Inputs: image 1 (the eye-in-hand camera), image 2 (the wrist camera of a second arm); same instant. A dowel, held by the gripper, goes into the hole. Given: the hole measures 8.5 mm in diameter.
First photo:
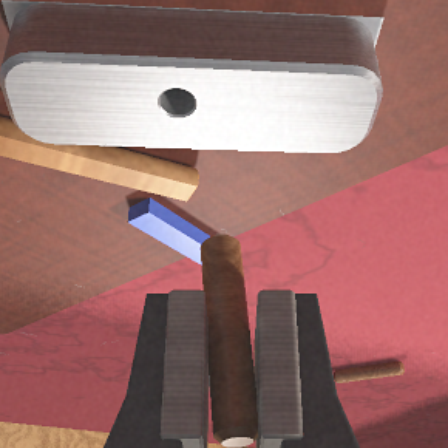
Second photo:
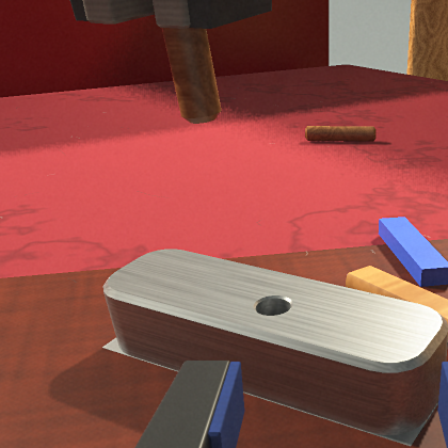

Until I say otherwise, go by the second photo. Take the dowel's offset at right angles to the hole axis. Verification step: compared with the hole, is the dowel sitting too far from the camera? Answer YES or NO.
YES
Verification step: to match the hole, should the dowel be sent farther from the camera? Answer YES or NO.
NO
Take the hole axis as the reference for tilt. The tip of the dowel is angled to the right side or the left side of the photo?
It is angled to the right side.
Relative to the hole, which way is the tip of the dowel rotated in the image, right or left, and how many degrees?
Right, 3.1 degrees
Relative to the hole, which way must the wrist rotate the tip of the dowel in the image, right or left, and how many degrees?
Left, 3.1 degrees
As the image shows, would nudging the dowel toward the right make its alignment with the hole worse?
No
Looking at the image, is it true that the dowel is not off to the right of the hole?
Yes
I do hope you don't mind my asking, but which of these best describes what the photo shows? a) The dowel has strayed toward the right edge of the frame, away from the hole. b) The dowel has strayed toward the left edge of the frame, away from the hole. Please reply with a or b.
b
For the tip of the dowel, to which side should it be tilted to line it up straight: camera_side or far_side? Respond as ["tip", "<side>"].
["tip", "far_side"]
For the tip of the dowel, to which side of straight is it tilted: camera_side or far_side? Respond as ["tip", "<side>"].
["tip", "camera_side"]
